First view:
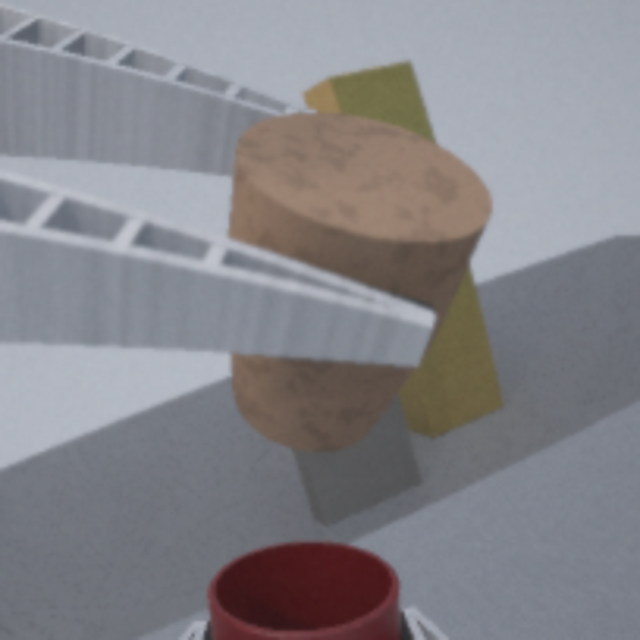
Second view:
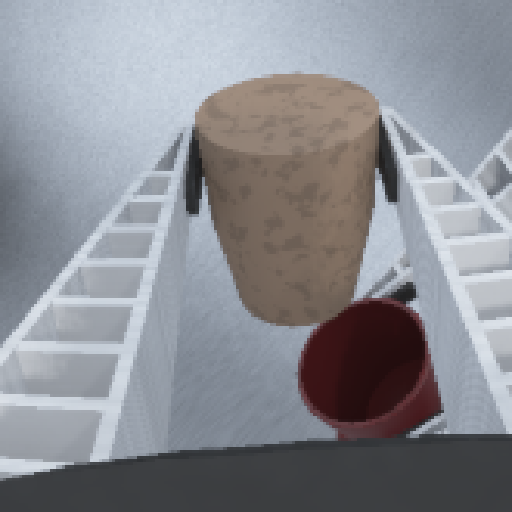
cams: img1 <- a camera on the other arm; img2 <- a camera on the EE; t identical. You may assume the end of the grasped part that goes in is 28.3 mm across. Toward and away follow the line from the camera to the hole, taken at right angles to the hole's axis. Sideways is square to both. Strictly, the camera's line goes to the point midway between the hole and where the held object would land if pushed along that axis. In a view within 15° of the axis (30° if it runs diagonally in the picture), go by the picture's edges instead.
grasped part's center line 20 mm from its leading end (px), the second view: [292, 199]
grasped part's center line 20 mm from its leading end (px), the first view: [335, 286]
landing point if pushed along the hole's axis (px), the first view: [316, 586]
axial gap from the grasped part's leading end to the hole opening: 31 mm
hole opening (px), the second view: [361, 360]
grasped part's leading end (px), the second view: [297, 288]
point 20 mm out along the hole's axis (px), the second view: [320, 325]
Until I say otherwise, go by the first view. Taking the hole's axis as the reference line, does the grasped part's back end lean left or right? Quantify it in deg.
13.0 degrees right
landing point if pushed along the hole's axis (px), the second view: [363, 349]
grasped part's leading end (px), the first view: [306, 396]
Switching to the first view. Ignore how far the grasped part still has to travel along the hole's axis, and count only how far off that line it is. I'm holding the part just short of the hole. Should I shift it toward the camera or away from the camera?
I should shift it away from the camera.
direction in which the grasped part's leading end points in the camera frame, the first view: [-0.15, 0.63, 0.76]
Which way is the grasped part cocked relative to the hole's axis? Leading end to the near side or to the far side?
far side
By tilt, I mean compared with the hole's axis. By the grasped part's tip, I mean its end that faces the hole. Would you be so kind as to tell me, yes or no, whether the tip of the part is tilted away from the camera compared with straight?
Yes
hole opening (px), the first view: [303, 582]
